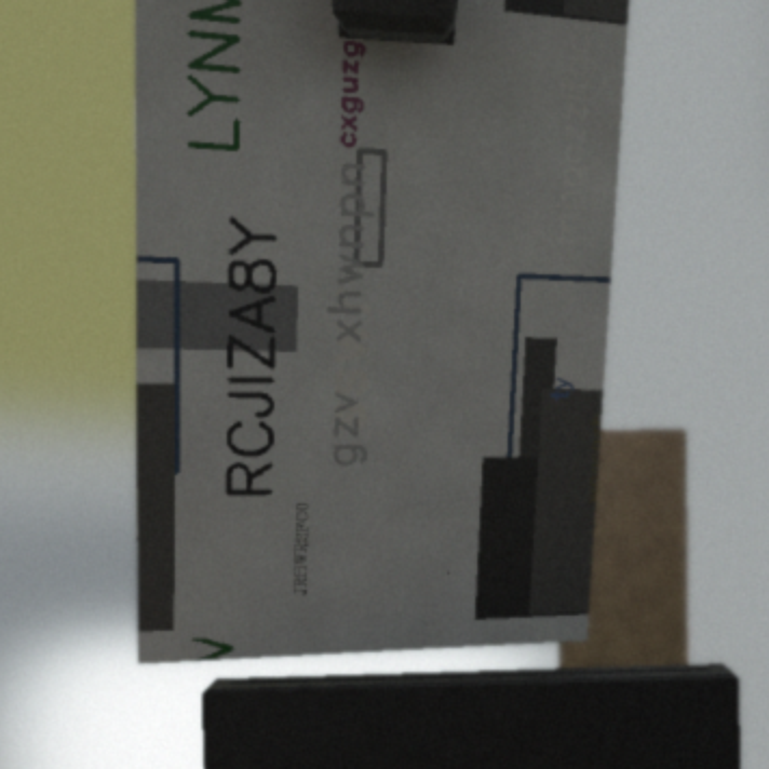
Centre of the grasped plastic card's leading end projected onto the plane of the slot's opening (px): [374, 669]
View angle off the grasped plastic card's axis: 71°
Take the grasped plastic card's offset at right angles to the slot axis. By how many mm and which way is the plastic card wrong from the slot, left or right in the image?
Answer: 11.3 mm left
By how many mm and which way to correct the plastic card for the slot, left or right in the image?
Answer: 11.3 mm right
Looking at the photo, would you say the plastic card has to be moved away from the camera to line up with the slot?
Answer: No
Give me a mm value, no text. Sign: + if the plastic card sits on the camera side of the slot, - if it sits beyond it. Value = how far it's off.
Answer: -5.7
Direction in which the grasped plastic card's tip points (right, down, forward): [-0.05, 0.98, 0.18]
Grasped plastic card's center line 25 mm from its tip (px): [381, 444]
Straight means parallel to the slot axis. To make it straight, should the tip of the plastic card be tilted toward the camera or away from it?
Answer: The tip should be tilted 9° toward the camera.
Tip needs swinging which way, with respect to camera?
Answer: Toward the camera.
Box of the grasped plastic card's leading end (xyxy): [149, 639, 576, 664]
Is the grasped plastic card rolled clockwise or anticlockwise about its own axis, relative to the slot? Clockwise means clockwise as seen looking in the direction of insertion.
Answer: Anticlockwise
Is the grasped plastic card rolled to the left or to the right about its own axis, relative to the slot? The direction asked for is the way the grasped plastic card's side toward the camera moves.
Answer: Right
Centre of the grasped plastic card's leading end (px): [374, 651]
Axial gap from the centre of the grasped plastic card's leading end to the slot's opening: 2.2 mm
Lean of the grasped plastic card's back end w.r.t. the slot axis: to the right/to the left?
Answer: Right
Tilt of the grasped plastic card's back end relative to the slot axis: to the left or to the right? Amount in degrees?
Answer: Right, 4°
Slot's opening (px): [471, 675]
